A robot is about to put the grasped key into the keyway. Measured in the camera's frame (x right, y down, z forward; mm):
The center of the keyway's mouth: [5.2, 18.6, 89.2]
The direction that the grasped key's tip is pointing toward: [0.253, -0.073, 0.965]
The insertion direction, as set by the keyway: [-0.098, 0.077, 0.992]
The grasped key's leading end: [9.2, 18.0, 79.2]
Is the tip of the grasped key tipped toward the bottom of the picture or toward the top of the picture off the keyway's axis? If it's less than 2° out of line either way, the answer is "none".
up

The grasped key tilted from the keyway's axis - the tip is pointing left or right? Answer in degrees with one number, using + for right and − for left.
+20

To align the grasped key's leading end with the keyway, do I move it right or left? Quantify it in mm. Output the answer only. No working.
left, 3.1 mm
